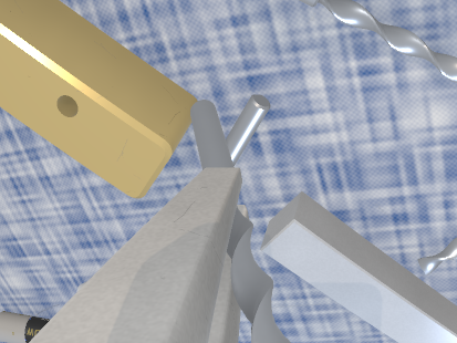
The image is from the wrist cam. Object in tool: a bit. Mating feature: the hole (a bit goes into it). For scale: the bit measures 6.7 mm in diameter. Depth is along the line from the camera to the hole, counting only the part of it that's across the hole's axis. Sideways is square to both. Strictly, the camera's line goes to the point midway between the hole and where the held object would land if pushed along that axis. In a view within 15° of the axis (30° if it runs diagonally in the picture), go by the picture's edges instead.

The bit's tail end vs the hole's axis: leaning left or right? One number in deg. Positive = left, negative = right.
-14
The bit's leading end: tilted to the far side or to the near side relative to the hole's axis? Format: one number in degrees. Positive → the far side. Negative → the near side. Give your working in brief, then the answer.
Leading end at [202, 111]
50 mm back along its center line: [231, 216]
If it were straight, that would be at [128, 240]
The difference has a component of 65.2 px to the near side
At about 3.85 px/mm, that's 65.2 / 3.85 = 16.9 mm
Its tail end leans asin(16.9 / 50) = 20° that way, so its leading end points to the far side
Final answer: 20
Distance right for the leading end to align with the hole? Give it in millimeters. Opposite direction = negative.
-29.8
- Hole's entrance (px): [67, 106]
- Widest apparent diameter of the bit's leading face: 21 px
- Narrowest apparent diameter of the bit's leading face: 19 px
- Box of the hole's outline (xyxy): [56, 95, 78, 117]
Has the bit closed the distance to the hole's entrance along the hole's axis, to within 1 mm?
No
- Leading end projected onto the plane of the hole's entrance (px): [208, 102]
